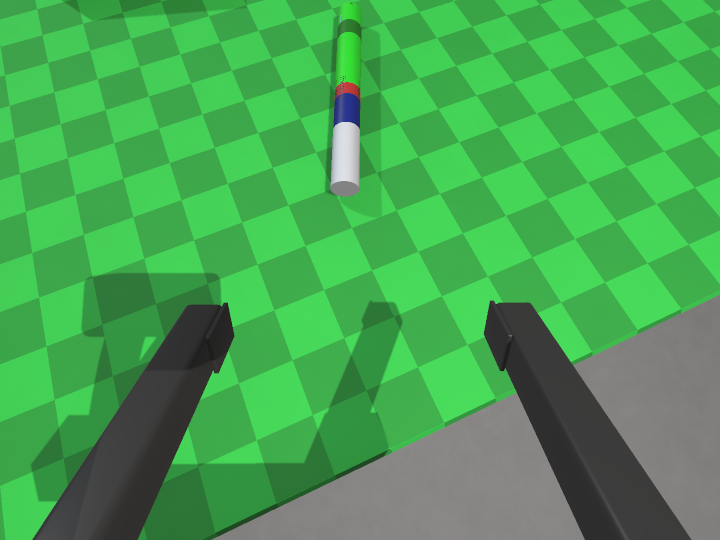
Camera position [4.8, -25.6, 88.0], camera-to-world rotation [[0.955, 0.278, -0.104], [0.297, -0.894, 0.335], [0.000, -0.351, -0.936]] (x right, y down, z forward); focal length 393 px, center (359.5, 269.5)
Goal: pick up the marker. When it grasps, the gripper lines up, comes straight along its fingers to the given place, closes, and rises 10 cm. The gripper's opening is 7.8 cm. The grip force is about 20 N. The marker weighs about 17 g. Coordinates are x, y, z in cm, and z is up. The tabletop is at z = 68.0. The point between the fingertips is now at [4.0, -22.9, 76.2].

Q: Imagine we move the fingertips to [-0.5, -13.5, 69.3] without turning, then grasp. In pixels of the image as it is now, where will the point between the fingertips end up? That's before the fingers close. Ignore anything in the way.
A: [333, 166]

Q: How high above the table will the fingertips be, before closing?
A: 1.3 cm

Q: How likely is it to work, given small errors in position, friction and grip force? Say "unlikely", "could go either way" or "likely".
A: could go either way

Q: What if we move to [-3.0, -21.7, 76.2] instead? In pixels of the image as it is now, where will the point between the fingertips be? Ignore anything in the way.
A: [170, 224]

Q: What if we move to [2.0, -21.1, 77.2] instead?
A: [315, 236]
